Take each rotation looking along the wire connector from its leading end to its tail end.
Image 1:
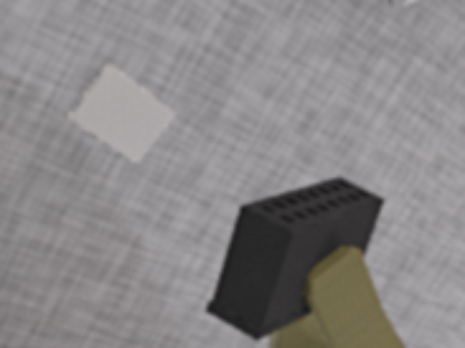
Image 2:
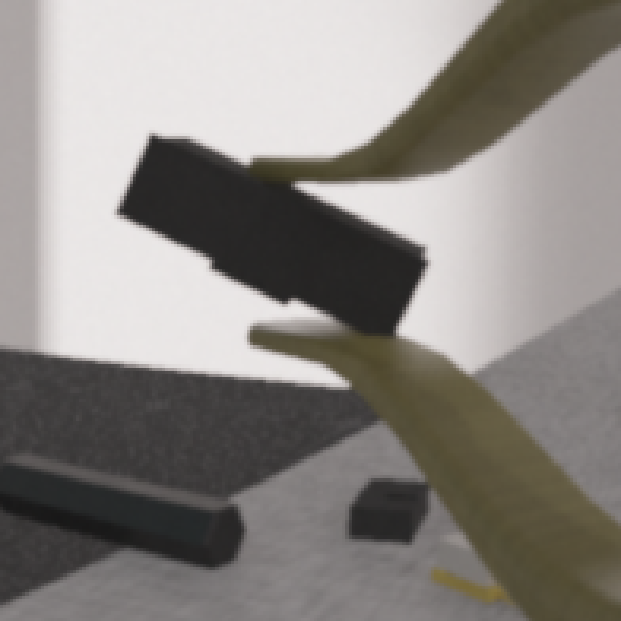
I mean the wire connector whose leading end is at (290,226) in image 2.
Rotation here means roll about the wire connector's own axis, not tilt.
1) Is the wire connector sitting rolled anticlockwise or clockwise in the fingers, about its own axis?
anticlockwise

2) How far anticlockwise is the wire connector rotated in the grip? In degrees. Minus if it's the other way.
+24.1
